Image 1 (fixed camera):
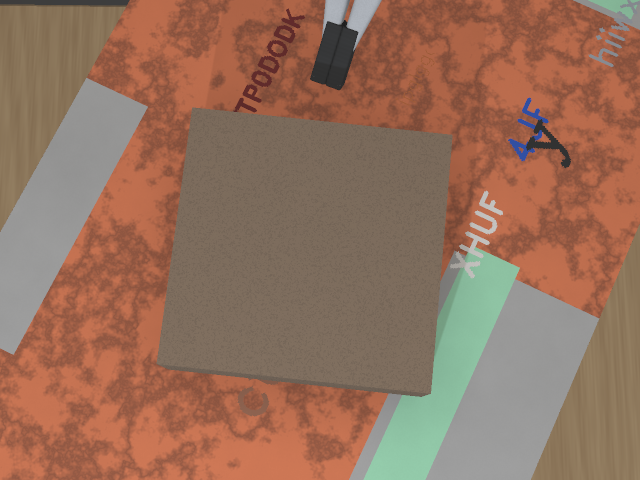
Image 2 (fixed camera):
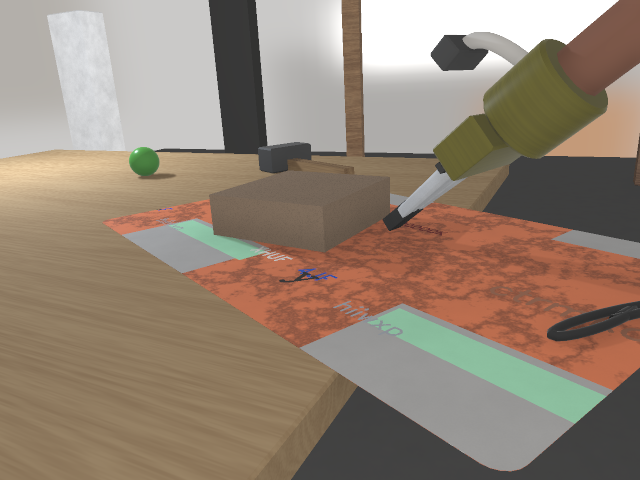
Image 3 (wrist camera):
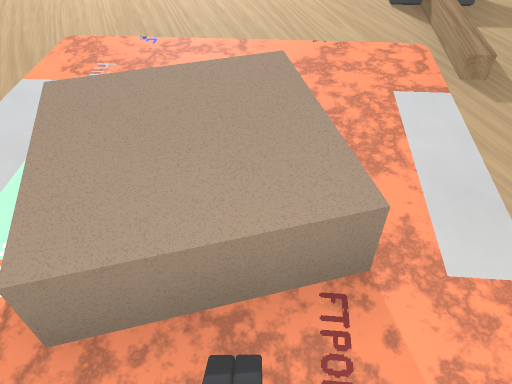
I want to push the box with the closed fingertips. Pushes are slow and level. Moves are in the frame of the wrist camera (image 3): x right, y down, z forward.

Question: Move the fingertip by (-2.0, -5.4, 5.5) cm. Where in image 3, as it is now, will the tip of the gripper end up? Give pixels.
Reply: (203, 223)

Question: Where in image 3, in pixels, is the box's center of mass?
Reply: (190, 166)

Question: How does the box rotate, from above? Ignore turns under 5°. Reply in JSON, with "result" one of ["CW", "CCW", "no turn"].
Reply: {"result": "no turn"}
